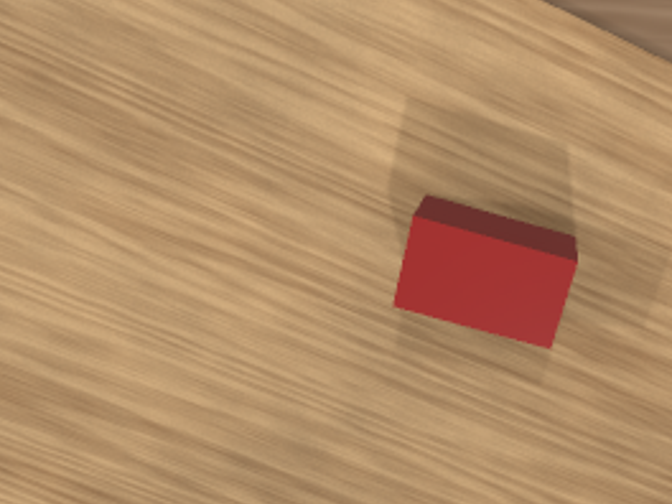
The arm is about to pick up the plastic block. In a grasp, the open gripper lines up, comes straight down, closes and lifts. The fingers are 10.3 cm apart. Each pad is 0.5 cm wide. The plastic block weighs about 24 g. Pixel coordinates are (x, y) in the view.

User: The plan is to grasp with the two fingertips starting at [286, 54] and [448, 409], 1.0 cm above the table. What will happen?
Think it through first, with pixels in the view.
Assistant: Way in: clear.
The fingers overlap it by 1.5 cm from their tips.
They only catch its edge, so the first finger pushes it aside.
Answer: A finger catches its edge, and pushes it aside.
